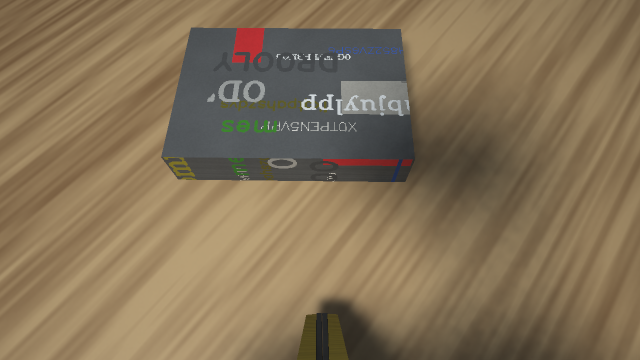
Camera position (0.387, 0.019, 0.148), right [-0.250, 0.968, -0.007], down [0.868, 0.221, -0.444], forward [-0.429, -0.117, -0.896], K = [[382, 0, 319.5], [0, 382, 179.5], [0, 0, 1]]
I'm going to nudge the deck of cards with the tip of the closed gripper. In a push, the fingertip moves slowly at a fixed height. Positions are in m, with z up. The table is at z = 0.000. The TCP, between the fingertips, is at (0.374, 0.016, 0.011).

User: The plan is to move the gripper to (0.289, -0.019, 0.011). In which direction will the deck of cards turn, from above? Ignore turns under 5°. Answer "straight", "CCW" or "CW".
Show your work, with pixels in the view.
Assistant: The push goes from (322, 321) to (293, 104).
In the view, it goes mostly up.
The center of mass is at (293, 101).
The push's line passes through the center of mass.
Pushing up, through the center of mass, slides it with almost no turn.
Answer: straight
